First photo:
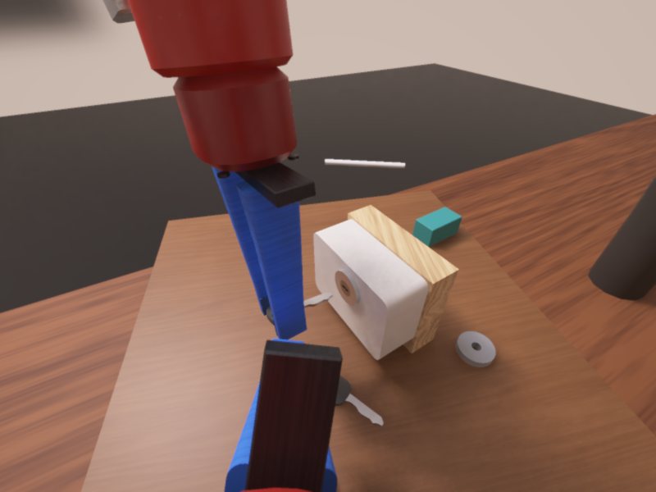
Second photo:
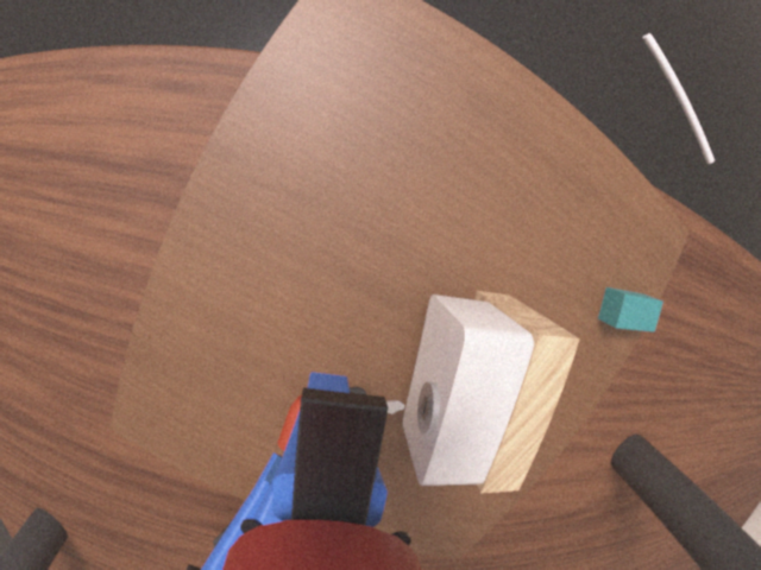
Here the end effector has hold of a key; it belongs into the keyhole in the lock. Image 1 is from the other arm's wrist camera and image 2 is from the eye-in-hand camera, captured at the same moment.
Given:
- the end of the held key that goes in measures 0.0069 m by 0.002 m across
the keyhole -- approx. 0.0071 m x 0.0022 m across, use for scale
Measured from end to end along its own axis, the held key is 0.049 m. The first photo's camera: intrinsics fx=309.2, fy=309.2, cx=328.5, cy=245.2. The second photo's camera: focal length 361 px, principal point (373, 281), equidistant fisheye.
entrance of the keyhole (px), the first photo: (345, 288)
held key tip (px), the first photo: (331, 294)
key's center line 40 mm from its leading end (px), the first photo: (281, 314)
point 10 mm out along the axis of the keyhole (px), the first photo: (333, 294)
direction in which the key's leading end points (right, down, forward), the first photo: [0.80, -0.22, 0.55]
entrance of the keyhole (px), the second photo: (425, 407)
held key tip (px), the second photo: (403, 406)
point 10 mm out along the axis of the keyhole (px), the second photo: (406, 406)
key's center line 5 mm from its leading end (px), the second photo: (394, 407)
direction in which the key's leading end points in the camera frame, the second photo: [0.96, 0.05, 0.29]
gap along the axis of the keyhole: 11 mm
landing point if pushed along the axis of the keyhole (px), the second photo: (424, 407)
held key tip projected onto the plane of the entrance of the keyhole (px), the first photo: (345, 288)

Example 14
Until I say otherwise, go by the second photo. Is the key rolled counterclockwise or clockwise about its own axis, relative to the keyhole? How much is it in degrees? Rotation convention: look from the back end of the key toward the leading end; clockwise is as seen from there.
counterclockwise, 8°

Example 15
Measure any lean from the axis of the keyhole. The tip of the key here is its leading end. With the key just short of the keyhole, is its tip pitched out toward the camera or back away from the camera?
Back away from the camera

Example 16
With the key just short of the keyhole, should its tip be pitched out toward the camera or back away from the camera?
Out toward the camera

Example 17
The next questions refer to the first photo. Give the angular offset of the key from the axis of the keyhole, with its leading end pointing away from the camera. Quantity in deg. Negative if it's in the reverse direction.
+11

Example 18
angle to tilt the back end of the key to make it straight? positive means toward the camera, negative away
-11°
